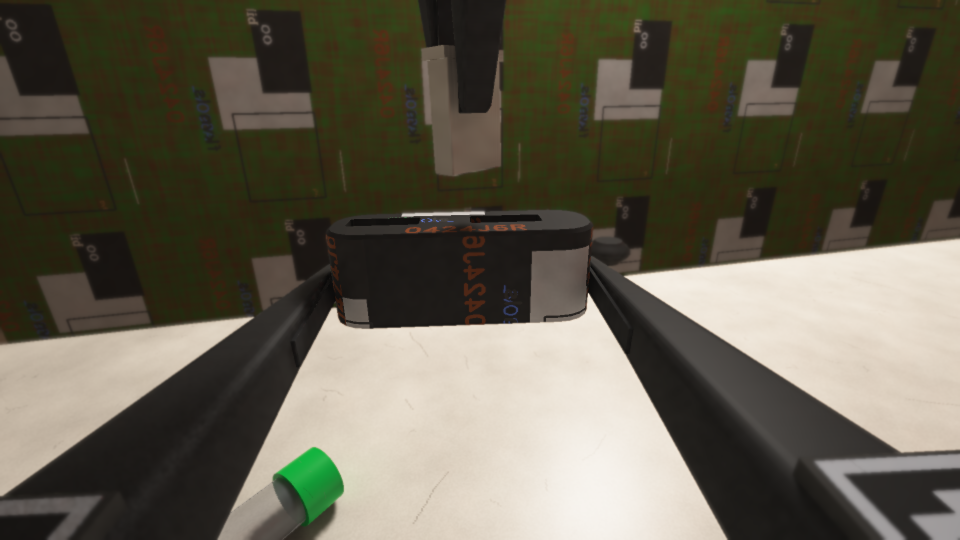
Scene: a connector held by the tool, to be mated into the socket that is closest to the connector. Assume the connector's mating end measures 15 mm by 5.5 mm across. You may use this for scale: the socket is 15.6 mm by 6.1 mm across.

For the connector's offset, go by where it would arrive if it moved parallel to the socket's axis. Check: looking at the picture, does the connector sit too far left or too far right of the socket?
Too far left
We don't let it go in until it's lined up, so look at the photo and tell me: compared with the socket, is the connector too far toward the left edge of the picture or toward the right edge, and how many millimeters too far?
Toward the left edge, 7.6 mm
